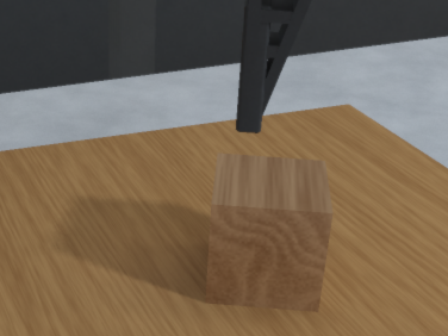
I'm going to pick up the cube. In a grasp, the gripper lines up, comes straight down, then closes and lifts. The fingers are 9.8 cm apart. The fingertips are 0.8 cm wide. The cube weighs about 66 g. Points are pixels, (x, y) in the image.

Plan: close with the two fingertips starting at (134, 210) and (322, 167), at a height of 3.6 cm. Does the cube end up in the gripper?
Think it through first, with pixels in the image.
Way in: clear.
The fingers overlap it by 1.2 cm from their tips.
They meet a corner or a slope.
That's too steep for friction to hold.
Answer: No.
